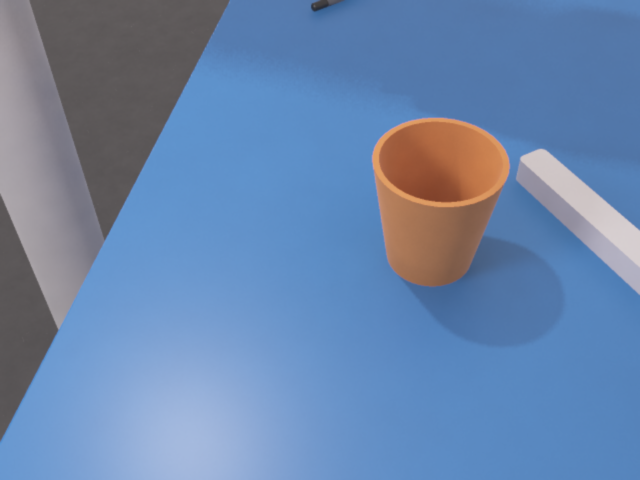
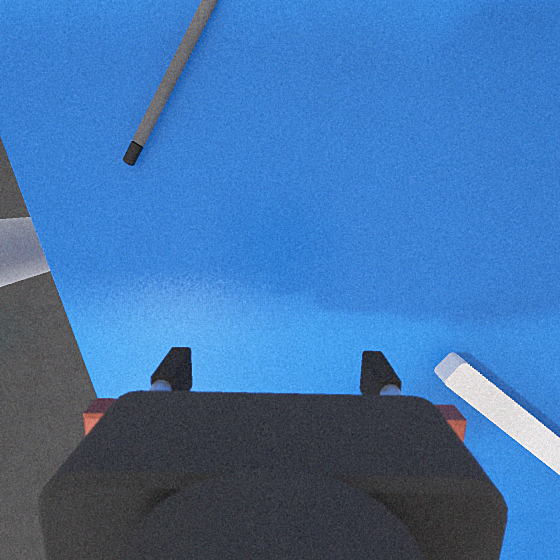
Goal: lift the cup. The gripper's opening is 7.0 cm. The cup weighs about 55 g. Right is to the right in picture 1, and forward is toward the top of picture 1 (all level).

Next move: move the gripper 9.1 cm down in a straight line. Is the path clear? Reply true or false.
true
